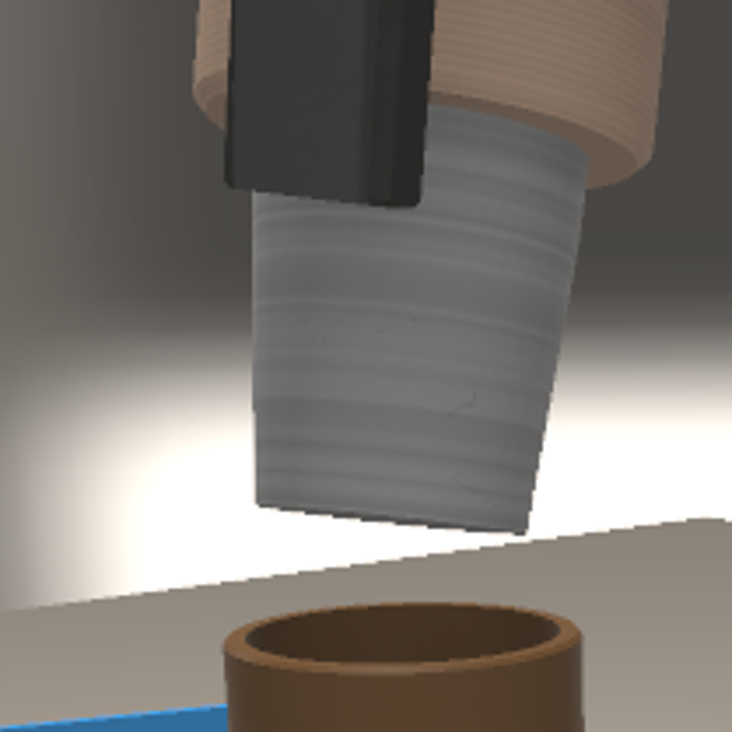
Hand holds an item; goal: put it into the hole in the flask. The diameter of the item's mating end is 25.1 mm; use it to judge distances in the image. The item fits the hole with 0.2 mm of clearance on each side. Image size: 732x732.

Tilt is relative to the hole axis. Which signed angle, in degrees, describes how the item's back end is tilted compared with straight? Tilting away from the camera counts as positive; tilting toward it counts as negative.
+9°

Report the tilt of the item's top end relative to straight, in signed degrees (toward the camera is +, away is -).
-9°

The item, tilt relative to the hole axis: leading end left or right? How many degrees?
left, 7°

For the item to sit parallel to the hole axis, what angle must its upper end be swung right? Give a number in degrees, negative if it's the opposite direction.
-7

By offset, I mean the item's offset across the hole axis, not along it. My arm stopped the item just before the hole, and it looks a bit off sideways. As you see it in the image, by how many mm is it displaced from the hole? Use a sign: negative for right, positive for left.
+0.6 mm

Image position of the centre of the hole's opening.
(404, 632)

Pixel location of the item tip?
(391, 520)

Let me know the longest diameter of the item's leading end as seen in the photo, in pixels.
274 px

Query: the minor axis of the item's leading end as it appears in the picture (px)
9 px

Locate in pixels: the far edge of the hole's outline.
(402, 605)

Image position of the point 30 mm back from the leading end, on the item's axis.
(425, 127)

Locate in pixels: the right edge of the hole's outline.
(560, 627)

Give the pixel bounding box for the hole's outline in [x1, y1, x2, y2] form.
[244, 604, 559, 663]

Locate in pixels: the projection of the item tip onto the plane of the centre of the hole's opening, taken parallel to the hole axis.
(396, 637)

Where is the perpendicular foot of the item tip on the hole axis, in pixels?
(399, 516)

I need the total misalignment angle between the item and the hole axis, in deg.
12°
